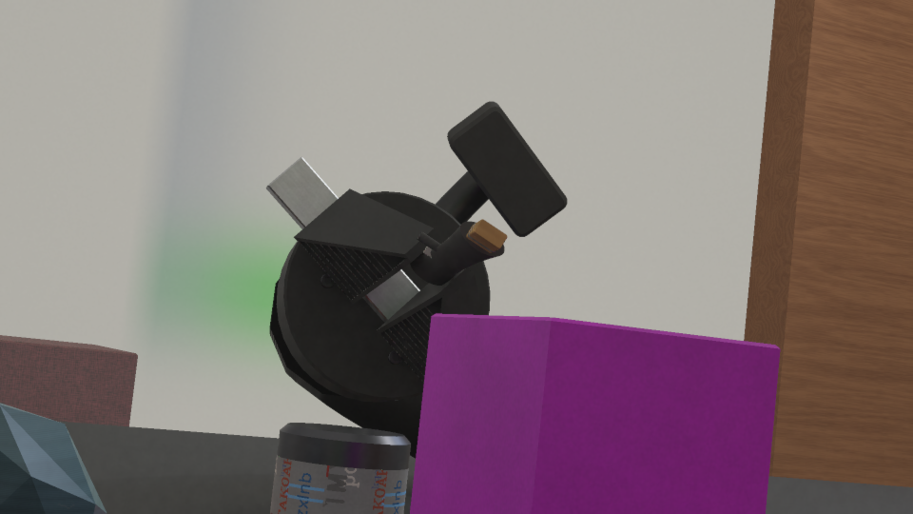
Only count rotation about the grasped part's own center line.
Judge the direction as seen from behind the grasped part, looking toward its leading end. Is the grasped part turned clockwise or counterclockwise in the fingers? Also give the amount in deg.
16° clockwise
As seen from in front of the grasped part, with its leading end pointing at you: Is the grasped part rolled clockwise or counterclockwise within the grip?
Counterclockwise
